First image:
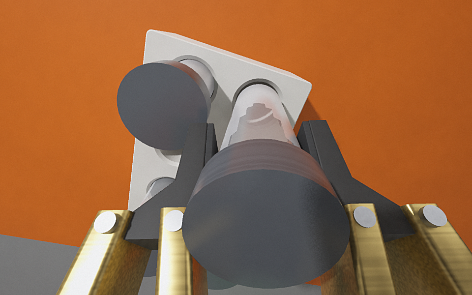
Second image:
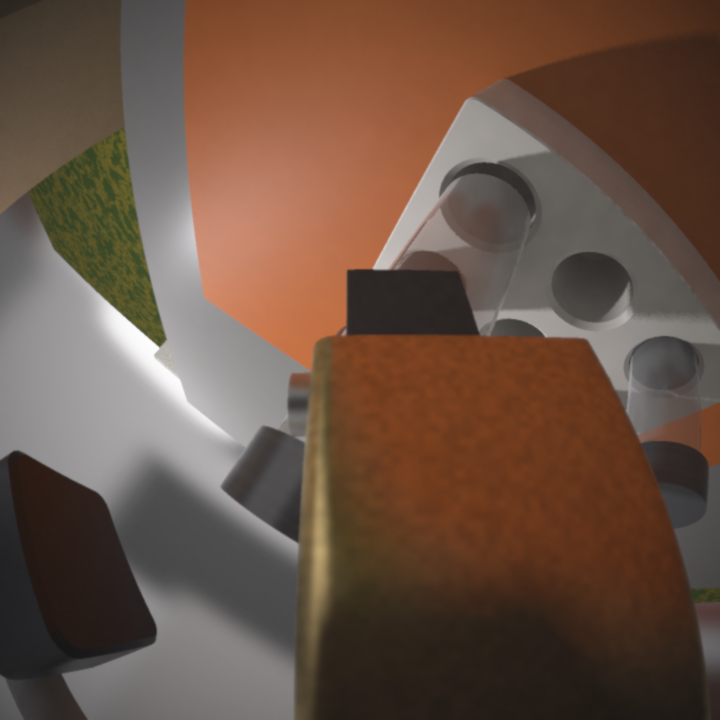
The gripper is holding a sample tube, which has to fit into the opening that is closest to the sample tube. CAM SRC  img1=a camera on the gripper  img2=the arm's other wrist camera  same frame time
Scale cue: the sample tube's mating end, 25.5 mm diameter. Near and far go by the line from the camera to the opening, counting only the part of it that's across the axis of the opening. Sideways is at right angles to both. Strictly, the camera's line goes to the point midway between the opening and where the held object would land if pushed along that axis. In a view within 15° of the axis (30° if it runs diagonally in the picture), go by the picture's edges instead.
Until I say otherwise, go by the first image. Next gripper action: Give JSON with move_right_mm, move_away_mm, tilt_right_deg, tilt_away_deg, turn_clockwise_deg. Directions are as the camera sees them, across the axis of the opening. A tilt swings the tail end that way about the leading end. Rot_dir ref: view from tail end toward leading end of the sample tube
{"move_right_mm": 0.3, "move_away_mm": 0.1, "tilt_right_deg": 5, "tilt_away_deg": 2, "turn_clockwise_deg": 0}

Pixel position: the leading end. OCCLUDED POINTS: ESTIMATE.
[258, 106]

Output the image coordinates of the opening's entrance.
[257, 105]

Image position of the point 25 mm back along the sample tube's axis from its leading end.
[258, 121]

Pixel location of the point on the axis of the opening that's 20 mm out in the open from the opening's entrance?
[261, 116]

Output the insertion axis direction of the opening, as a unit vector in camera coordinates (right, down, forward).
[0.00, -0.44, 0.90]

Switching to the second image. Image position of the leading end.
[486, 213]

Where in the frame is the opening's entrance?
[489, 207]

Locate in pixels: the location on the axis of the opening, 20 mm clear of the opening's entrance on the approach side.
[469, 242]

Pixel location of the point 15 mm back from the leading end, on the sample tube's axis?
[470, 243]

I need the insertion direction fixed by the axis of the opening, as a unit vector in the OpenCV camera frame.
[0.49, -0.73, 0.48]

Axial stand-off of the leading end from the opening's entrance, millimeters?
3 mm

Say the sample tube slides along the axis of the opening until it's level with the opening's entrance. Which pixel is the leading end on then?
[488, 208]

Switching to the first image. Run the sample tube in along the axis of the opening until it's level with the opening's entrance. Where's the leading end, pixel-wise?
[257, 105]

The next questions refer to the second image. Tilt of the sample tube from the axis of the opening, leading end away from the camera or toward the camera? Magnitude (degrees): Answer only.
Toward, 5 deg

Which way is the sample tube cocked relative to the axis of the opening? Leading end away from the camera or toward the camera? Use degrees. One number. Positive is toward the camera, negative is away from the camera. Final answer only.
5

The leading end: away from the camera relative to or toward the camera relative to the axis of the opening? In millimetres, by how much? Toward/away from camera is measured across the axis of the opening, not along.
0 mm
